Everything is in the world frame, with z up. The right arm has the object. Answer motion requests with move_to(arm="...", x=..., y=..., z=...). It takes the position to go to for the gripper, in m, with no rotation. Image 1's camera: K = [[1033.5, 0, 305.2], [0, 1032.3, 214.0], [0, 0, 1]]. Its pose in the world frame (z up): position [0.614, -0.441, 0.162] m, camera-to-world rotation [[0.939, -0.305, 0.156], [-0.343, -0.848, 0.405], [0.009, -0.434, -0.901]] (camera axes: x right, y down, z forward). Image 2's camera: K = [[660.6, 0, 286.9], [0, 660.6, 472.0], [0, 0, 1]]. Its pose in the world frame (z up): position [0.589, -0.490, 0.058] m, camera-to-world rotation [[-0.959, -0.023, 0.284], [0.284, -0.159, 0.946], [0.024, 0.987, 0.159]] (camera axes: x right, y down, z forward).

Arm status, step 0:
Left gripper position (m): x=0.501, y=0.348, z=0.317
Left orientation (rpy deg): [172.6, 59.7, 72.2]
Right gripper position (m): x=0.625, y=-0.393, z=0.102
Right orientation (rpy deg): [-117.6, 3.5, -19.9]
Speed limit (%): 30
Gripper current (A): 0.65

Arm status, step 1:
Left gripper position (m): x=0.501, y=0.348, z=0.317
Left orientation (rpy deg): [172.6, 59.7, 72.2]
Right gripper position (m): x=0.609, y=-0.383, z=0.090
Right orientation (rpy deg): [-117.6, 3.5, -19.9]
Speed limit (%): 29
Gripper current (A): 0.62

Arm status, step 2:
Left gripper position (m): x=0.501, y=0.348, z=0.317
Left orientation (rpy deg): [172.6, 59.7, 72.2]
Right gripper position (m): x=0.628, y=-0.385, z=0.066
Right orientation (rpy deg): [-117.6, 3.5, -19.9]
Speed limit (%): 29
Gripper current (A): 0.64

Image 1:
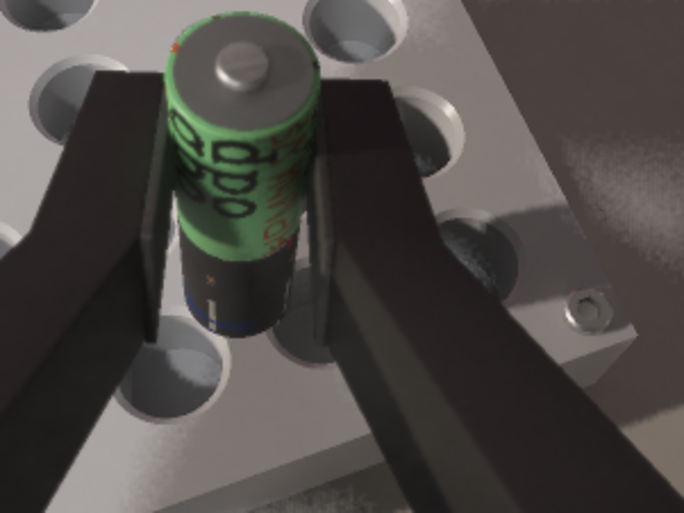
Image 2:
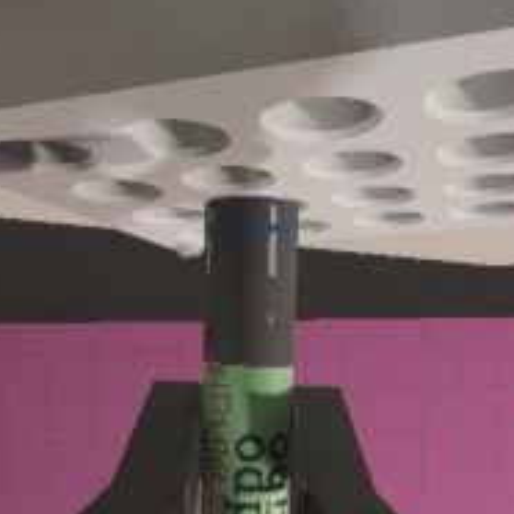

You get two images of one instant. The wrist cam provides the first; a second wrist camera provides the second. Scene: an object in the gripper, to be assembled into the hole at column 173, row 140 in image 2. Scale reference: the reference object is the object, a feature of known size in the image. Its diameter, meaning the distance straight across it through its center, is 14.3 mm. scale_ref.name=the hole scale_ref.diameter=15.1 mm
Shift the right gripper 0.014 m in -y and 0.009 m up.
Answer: move_to(arm="right", x=0.628, y=-0.399, z=0.075)
